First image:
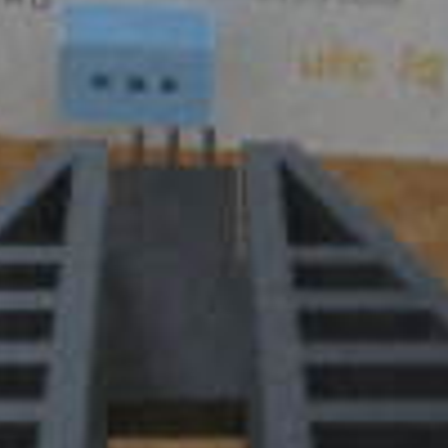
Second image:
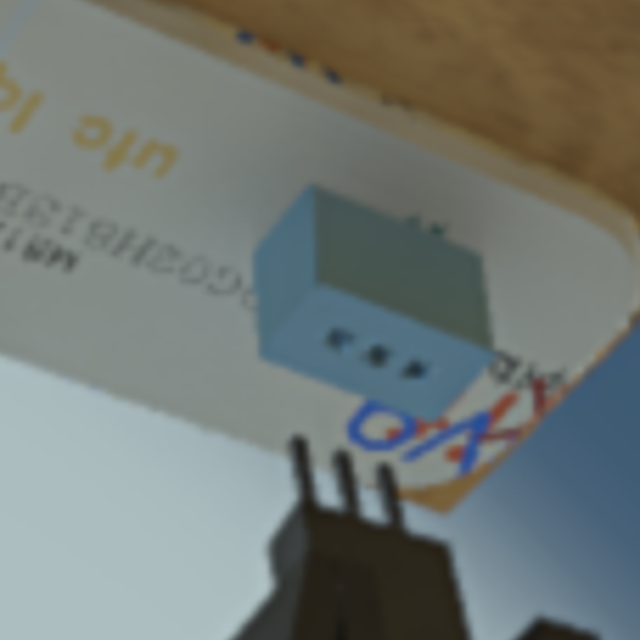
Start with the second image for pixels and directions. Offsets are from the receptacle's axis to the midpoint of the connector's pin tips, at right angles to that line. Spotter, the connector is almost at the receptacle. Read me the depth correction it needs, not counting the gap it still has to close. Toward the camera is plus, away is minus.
-2 mm
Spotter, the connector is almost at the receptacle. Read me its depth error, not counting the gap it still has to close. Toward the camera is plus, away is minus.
+2 mm
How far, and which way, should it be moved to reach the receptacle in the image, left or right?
2 mm right
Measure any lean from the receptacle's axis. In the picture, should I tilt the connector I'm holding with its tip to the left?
No
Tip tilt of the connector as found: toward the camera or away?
As found, the tip is tilted 7.3° away from the camera.
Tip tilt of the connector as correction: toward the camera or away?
As correction, the tip should be tilted 7.3° toward the camera.
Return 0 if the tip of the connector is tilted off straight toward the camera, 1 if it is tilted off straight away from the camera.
1
